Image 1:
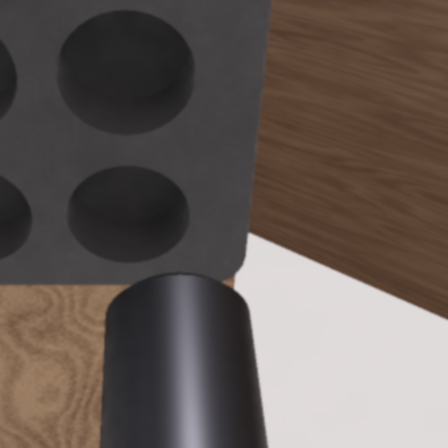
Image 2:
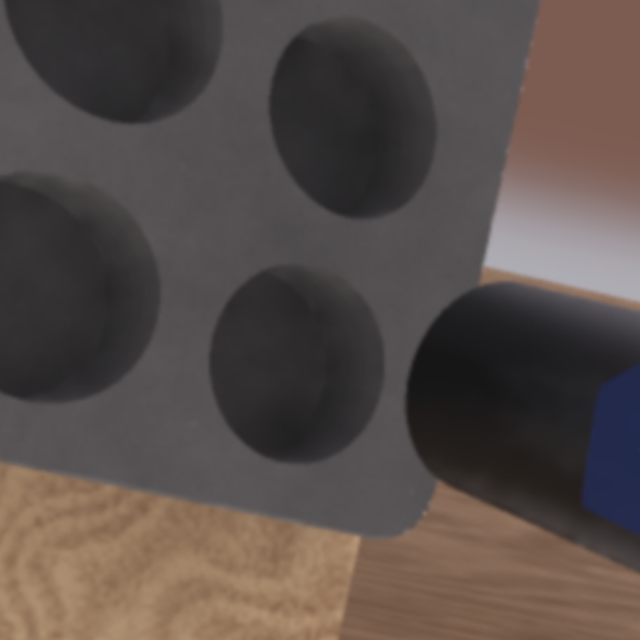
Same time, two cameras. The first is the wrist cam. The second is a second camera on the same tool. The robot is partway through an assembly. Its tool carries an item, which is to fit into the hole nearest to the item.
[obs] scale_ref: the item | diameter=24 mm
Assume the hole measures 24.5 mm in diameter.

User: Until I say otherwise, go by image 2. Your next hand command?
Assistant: Swing the item's back end 10° up in the image, pivoting on its tip. Shift the item 1.6 mm up in the image and 8.6 mm closer to the camera. Then guide it straight in.
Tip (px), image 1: (177, 308)
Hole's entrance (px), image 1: (128, 216)
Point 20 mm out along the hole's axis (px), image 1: (125, 288)
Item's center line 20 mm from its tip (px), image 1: (182, 425)
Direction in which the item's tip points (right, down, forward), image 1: [0.00, -0.67, 0.74]
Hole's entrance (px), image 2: (301, 364)
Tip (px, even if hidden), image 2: (486, 385)
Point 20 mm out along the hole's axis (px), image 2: (397, 367)
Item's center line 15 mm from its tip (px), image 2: (572, 415)
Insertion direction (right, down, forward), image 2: [-0.67, -0.08, 0.74]
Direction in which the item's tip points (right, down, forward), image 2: [-0.63, -0.25, 0.74]
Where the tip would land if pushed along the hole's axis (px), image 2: (360, 379)
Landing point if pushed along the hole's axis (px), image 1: (172, 215)
